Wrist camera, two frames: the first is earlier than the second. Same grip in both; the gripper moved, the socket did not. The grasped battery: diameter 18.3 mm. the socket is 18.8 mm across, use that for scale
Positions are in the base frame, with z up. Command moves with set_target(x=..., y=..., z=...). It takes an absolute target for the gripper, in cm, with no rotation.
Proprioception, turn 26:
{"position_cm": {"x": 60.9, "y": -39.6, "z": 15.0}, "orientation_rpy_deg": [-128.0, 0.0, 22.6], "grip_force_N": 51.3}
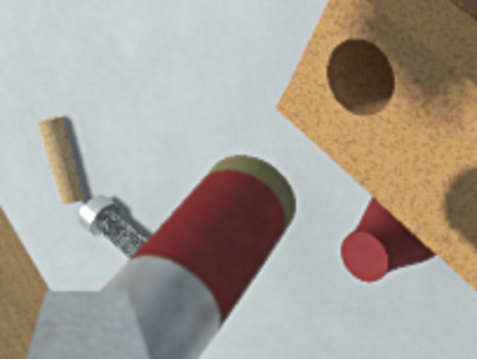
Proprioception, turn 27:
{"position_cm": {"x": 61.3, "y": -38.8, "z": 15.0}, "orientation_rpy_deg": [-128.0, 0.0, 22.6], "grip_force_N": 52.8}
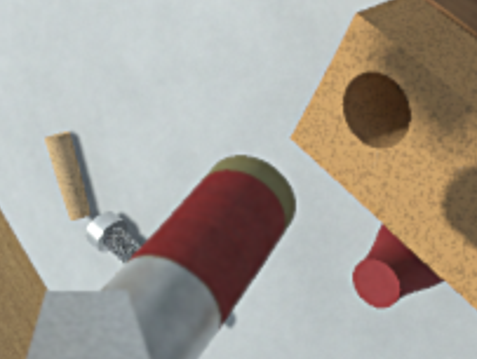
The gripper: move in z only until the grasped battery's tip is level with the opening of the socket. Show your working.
Now at {"x": 61.3, "y": -38.8, "z": 15.0}
Move by {"x": 0.0, "y": 0.0, "z": -4.6}
x: 61.3 + 0.0 = 61.3
y: -38.8 + 0.0 = -38.8
z: 15.0 - 4.6 = 10.4
Final answer: set_target(x=61.3, y=-38.8, z=10.4)

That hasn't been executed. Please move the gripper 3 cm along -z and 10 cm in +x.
set_target(x=71.3, y=-38.8, z=12.0)

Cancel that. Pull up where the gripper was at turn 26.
{"x": 60.9, "y": -39.6, "z": 15.0}
